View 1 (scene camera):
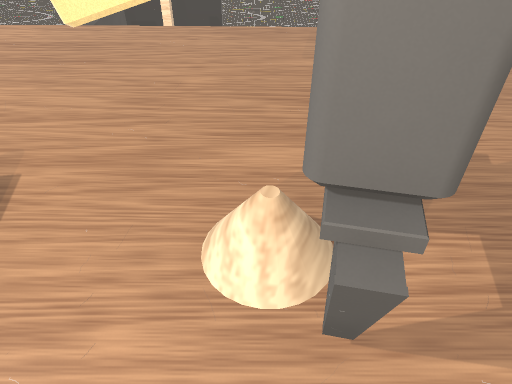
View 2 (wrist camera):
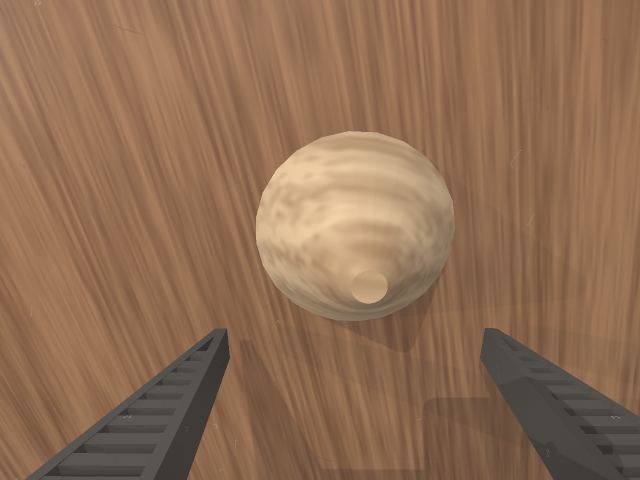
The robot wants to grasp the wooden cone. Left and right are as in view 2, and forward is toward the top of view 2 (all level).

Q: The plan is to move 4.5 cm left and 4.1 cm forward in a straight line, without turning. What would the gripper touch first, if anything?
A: The wooden cone
